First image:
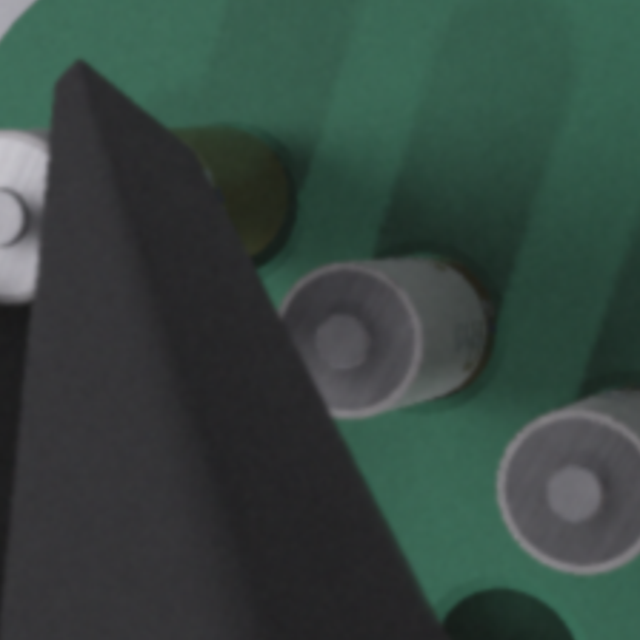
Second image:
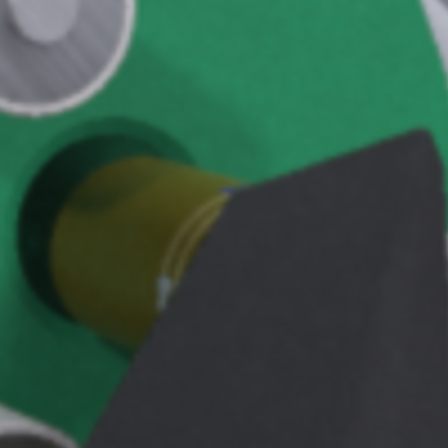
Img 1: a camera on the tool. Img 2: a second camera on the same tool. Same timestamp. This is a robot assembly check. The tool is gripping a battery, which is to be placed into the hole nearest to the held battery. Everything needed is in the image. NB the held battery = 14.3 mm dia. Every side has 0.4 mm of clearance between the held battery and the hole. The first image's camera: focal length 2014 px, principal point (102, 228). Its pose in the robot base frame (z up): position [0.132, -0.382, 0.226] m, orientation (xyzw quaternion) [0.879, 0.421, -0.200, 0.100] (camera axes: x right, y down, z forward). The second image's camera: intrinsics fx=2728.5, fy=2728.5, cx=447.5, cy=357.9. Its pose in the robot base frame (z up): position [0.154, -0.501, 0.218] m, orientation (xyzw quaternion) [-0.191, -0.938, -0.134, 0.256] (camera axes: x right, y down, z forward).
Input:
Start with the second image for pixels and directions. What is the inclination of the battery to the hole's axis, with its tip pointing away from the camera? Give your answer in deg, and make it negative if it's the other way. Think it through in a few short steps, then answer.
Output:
If it were straight, the battery would be seen about 27° from end-on
It's seen about 24° from end-on
Its rear end leans 27 - 24 = 3° toward the camera, so its tip points away from the camera
=> 3
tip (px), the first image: (223, 194)
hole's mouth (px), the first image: (228, 204)
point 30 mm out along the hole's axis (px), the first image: (104, 203)
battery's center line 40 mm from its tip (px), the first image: (57, 211)
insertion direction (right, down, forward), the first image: [0.44, -0.01, 0.90]
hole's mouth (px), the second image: (111, 232)
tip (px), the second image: (137, 250)
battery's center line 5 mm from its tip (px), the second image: (163, 259)
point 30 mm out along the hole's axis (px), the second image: (301, 283)
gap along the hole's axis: 3.1 mm
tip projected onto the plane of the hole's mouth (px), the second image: (120, 245)
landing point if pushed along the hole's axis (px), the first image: (234, 194)
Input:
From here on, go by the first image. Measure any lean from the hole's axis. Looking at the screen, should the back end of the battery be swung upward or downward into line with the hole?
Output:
upward
